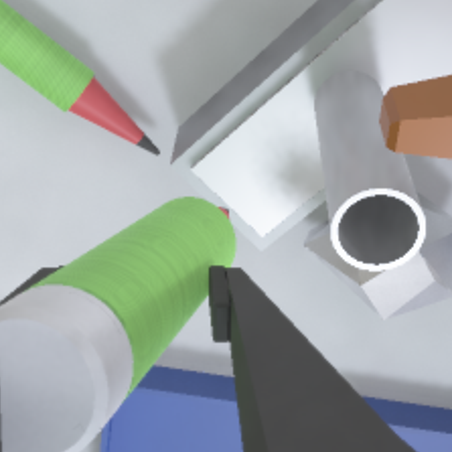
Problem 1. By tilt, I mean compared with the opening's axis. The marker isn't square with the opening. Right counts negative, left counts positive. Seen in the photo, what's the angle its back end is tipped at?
7°

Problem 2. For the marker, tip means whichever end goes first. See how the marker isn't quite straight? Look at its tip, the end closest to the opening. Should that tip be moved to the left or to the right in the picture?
Left

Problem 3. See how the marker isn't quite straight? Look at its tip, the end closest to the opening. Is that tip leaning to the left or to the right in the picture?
Right

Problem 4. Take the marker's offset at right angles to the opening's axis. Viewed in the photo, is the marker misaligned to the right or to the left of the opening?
Left

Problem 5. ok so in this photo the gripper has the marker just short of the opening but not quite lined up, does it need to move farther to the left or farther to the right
farther to the right

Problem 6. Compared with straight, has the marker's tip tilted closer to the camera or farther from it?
Farther from the camera.

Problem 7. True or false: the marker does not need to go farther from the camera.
False
